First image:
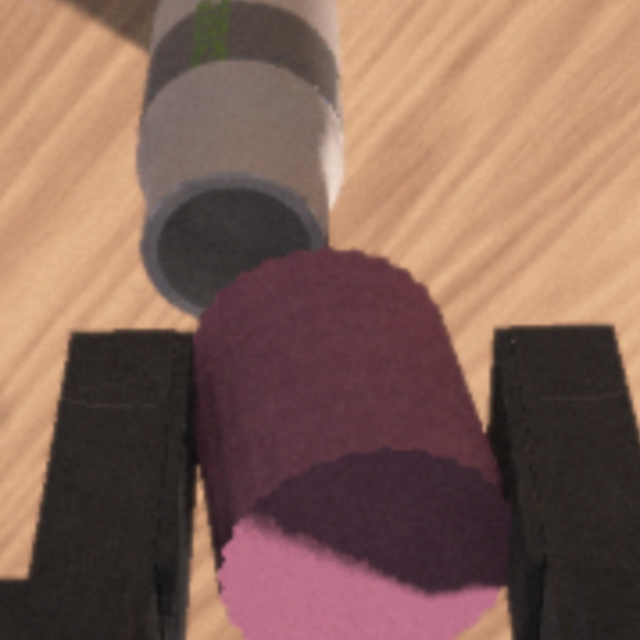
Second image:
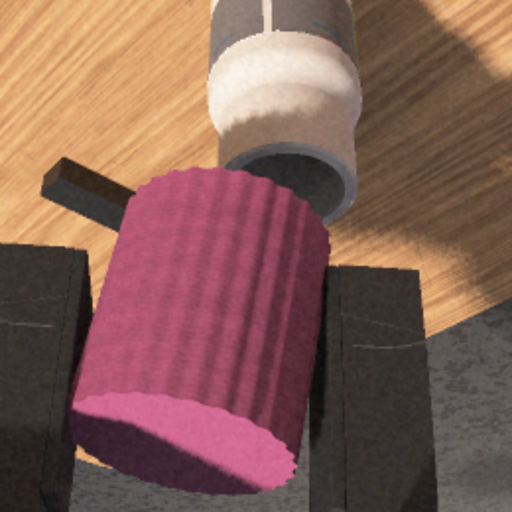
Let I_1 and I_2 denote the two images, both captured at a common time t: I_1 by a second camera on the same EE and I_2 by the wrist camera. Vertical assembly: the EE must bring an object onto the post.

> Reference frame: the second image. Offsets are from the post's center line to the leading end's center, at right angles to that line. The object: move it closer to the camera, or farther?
Farther
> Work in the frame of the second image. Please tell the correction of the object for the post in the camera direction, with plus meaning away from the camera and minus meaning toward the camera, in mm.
+5.3 mm
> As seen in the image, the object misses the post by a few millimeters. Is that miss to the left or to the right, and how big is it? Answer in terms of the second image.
To the left, 7.7 mm
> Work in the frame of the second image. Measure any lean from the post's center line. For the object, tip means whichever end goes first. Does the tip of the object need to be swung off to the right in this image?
No.
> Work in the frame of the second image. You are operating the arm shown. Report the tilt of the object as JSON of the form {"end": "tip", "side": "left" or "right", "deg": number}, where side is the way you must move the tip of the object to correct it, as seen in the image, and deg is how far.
{"end": "tip", "side": "left", "deg": 9}
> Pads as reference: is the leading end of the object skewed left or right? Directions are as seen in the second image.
right
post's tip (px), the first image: (234, 253)
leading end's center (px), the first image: (316, 356)
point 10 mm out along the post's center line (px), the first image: (231, 311)
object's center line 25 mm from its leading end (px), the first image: (362, 533)
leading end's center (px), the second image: (227, 236)
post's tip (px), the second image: (287, 191)
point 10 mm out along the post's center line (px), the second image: (288, 252)
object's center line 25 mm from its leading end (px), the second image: (185, 417)
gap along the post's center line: 11.4 mm
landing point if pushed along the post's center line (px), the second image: (229, 165)
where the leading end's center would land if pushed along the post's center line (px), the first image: (315, 288)
